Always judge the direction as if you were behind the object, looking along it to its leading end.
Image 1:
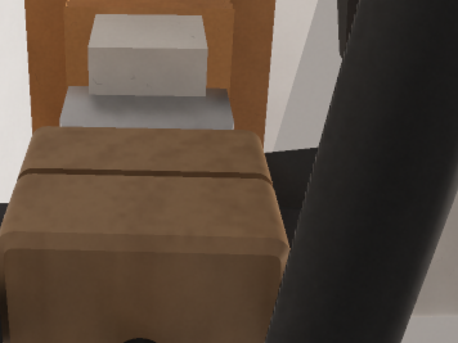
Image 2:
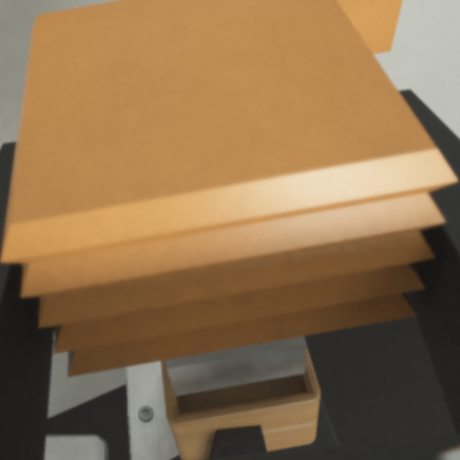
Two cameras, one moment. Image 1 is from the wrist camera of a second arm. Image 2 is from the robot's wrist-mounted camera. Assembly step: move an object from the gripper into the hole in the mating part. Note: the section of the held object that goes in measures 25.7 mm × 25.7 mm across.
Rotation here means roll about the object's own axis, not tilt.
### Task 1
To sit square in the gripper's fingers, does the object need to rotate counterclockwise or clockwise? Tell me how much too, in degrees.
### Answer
4° clockwise
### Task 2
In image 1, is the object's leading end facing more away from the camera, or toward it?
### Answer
toward
